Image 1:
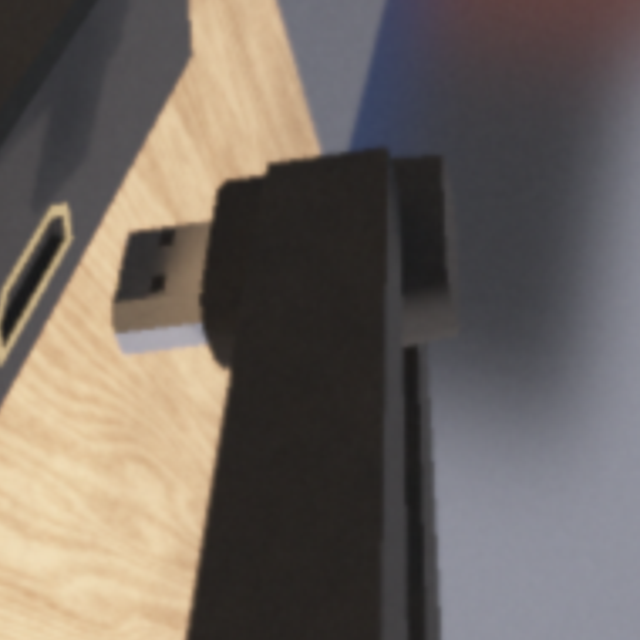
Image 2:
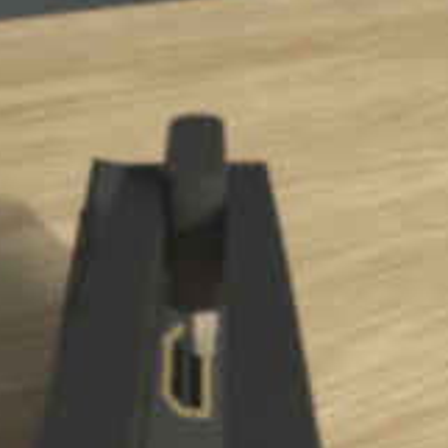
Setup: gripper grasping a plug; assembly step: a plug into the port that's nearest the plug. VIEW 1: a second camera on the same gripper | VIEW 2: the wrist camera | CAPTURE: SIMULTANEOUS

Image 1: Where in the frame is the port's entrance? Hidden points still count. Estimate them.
(32, 273)
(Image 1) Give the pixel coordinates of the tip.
(124, 284)
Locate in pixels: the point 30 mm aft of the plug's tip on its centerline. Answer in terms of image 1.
(442, 242)
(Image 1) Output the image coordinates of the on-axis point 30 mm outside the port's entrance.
(344, 336)
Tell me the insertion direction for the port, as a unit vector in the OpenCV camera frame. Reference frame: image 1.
[-0.97, -0.17, 0.14]
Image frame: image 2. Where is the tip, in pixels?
(200, 325)
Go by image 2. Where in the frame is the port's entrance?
(187, 368)
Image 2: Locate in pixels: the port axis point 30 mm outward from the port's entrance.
(226, 230)
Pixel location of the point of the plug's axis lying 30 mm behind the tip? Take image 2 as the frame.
(195, 148)
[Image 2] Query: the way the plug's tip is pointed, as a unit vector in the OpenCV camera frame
[0.02, 0.94, 0.35]
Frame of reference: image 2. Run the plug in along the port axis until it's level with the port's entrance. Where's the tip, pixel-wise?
(189, 361)
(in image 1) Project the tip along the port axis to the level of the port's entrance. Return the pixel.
(38, 266)
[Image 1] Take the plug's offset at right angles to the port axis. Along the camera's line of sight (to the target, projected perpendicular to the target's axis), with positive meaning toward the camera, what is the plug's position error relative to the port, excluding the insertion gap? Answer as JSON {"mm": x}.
{"mm": -1.2}
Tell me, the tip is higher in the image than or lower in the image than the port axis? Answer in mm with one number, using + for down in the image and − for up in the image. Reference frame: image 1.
-0.7
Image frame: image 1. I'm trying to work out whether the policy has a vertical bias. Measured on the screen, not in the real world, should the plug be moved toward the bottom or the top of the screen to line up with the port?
Bottom
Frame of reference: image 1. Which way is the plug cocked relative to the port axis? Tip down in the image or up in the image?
Down
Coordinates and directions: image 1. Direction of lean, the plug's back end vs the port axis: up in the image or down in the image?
Up
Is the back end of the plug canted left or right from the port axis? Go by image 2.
Left
